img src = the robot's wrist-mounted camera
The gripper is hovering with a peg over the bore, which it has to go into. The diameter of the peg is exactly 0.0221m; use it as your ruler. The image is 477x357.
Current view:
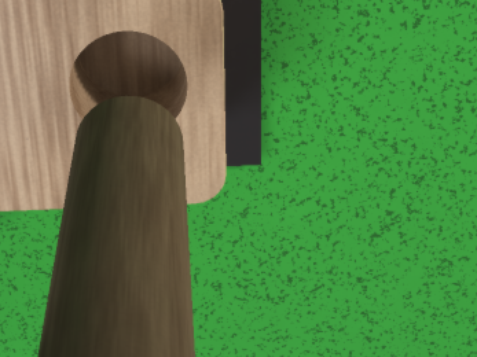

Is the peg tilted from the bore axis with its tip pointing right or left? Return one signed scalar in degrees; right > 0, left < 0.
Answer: 0
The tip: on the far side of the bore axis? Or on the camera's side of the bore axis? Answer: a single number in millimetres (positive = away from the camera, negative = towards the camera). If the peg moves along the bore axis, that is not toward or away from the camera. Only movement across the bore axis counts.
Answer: -0.3
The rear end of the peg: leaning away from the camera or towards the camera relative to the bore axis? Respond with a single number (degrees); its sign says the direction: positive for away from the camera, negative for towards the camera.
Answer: 0
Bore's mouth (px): x=128, y=86
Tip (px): x=129, y=145
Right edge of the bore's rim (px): x=187, y=90
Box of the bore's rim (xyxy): [69, 31, 187, 139]
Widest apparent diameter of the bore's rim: 118 px
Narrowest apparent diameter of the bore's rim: 108 px
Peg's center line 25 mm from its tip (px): x=125, y=207
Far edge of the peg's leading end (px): x=126, y=192
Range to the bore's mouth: 22.3 cm
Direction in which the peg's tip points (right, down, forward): [0.00, -0.43, 0.90]
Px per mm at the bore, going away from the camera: 3.9
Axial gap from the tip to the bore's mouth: 30.7 mm
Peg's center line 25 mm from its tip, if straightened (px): x=125, y=207
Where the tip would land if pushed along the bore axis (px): x=133, y=86
